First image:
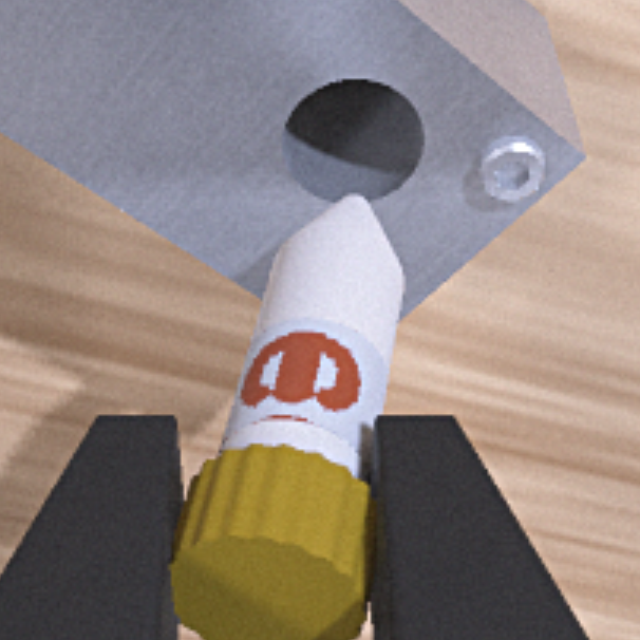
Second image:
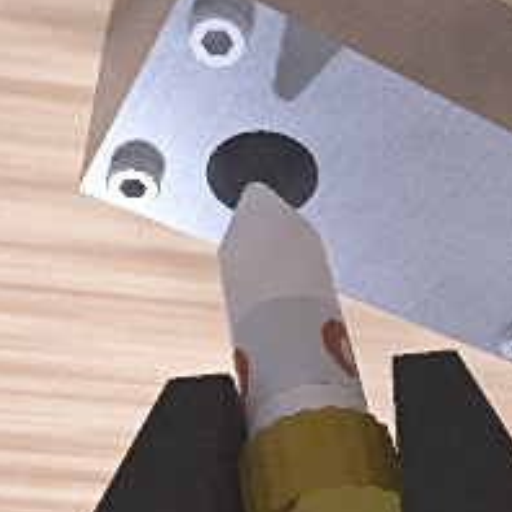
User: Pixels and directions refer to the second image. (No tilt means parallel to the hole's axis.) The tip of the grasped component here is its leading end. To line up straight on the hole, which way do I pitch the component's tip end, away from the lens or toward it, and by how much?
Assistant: Toward the lens, 4°
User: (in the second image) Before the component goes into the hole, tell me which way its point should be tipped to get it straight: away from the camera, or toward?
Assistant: Toward
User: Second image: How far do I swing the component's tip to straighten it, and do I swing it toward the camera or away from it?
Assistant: 4°, toward the camera
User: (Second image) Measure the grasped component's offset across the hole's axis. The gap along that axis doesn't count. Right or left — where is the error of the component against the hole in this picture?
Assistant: Left
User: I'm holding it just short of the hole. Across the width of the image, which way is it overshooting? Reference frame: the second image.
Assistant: To the left.
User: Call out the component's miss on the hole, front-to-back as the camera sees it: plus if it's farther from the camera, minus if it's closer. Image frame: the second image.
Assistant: -3.1 mm
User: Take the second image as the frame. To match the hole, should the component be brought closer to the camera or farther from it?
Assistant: Farther
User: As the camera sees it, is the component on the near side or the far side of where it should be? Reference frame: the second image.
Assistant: the near side
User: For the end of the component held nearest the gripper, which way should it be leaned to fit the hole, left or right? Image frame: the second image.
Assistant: left
